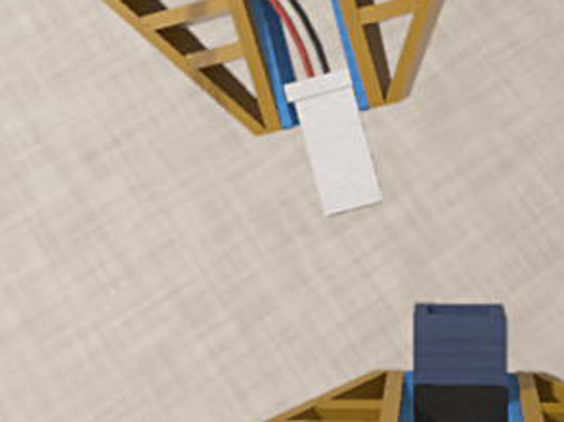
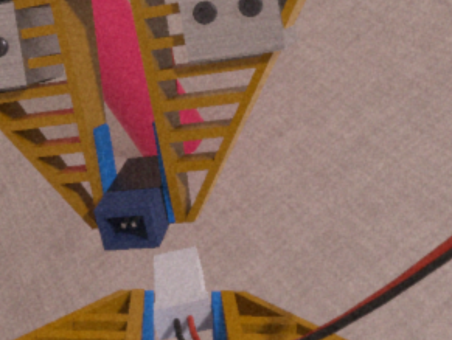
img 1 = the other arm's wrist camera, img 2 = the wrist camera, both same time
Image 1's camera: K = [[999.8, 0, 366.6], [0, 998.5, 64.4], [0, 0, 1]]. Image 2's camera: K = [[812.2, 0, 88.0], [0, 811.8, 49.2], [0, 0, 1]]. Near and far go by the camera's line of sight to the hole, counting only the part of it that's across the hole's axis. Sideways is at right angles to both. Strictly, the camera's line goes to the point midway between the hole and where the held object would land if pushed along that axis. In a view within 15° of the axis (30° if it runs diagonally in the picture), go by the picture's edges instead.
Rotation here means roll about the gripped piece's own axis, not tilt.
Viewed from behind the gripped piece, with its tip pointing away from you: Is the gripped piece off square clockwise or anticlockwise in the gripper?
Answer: Anticlockwise
